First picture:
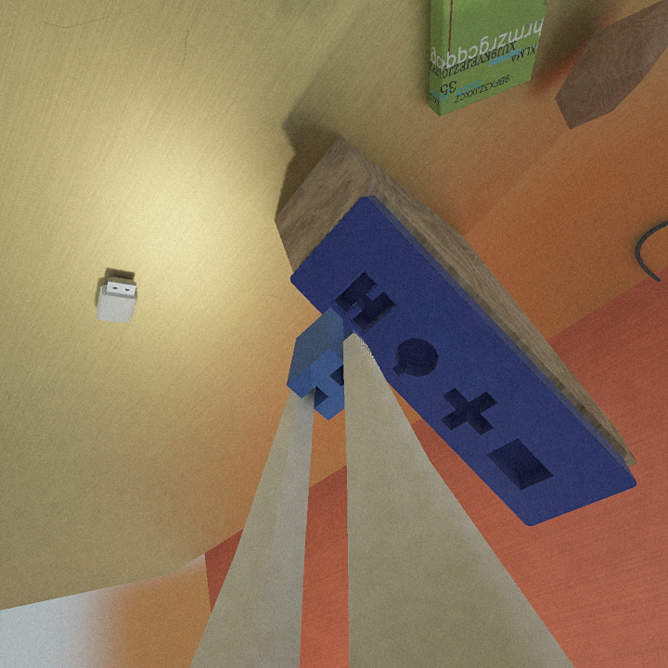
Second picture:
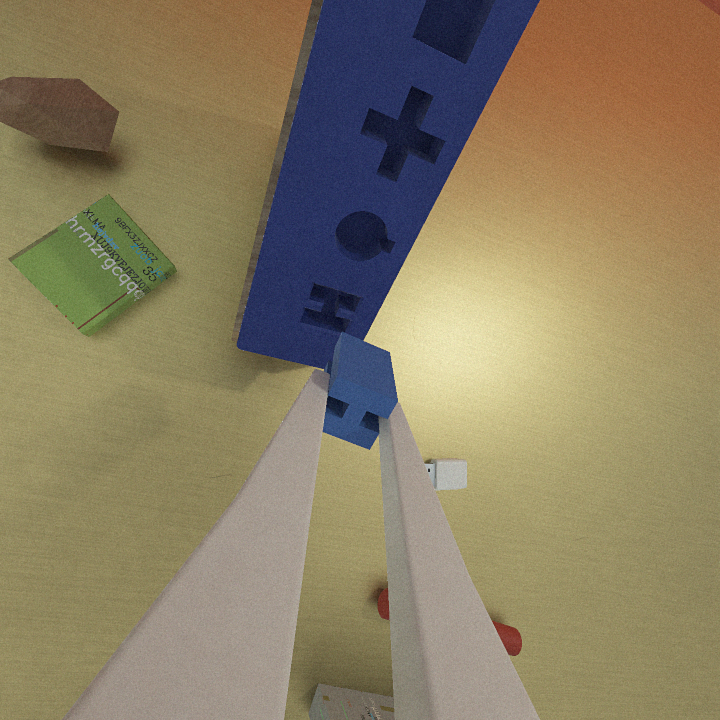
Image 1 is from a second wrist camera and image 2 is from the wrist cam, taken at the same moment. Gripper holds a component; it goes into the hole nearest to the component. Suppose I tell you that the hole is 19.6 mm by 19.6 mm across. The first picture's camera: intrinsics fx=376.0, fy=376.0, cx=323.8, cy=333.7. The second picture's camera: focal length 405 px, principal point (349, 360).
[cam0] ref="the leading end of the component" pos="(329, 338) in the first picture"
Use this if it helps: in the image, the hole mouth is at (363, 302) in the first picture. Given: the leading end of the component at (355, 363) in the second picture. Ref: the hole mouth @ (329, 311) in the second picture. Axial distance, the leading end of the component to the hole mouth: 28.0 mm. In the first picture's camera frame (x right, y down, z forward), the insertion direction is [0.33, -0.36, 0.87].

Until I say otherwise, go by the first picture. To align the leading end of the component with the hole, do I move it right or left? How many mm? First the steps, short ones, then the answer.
Tip at (329, 338), hole at (363, 302)
Gap along the axis ≈ 28.0 mm
Pushed straight in, it lands at (349, 315)
Its miss has a component of 13.6 px left
Scale that way ≈ 2.17 px/mm
Offset = 13.6 / 2.17 = 6.3 mm
So: 6.3 mm right
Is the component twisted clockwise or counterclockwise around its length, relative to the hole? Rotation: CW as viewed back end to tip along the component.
clockwise
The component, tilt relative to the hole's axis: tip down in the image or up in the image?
up
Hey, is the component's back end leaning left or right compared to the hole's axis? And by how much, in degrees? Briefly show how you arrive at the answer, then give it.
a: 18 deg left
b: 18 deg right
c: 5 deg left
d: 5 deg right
Tip at (329, 338)
30 mm back along its center line: (329, 379)
If it were straight, that would be at (300, 373)
The difference has a component of 27.5 px right
At about 2.98 px/mm, that's 27.5 / 2.98 = 9.2 mm
Its back end leans asin(9.2 / 30) = 18° that way, so its tip points left
So: b
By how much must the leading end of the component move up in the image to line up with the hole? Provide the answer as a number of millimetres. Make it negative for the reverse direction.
+6.8
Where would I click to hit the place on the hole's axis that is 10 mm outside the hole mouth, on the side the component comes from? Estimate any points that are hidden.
(357, 309)
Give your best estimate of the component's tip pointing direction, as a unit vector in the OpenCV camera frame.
[0.02, -0.42, 0.91]
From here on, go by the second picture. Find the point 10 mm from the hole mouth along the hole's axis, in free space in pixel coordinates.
(330, 326)
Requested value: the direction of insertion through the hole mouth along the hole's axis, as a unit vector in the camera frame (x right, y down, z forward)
[-0.05, -0.68, 0.73]
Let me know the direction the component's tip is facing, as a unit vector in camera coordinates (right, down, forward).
[0.02, -0.42, 0.91]
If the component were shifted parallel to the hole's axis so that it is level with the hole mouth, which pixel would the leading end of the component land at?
(351, 317)
